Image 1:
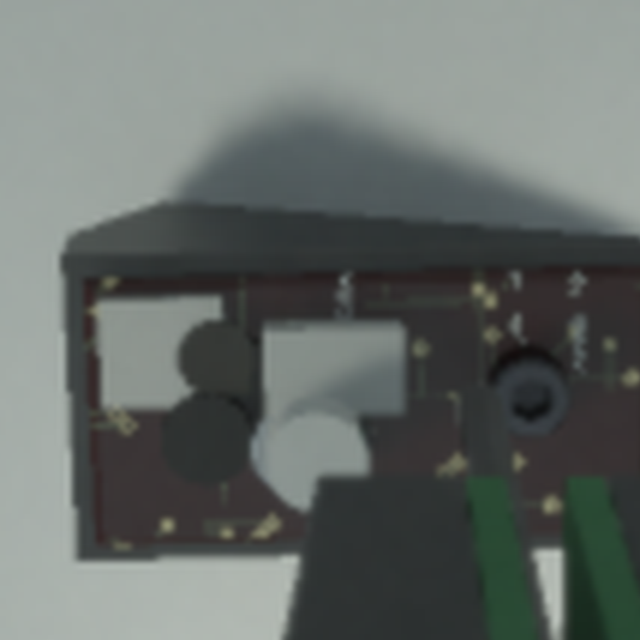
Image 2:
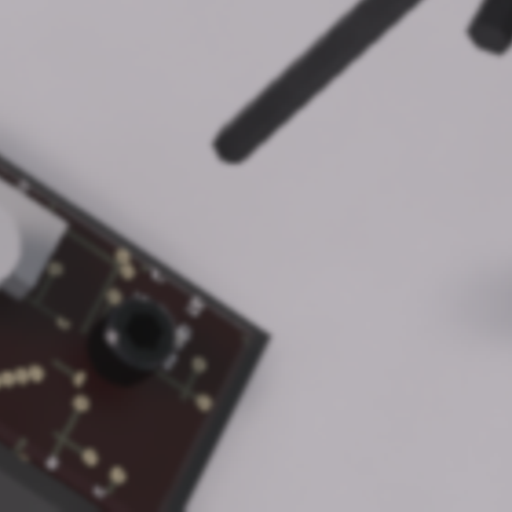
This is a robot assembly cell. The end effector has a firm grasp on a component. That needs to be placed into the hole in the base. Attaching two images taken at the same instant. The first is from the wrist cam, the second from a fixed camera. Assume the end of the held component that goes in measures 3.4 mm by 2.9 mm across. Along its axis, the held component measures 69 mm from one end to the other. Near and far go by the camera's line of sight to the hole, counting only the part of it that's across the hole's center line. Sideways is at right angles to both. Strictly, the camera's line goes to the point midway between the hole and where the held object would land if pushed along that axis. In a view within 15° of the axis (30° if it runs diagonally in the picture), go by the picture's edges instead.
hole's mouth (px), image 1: (531, 400)
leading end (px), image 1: (478, 403)
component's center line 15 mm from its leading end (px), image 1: (489, 462)
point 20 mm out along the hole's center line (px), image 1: (549, 472)
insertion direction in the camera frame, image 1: [0.00, -0.28, 0.96]
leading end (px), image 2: (228, 148)
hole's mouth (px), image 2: (144, 331)
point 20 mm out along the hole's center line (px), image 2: (240, 247)
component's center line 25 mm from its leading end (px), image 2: (360, 28)
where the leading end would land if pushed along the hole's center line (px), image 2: (122, 244)
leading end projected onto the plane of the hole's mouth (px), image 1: (464, 329)
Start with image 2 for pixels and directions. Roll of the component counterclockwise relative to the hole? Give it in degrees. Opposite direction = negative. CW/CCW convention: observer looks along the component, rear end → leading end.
-1
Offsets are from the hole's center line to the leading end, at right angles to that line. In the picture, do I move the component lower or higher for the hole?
Move it lower in the picture.
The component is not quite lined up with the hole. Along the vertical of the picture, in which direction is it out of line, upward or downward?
Upward
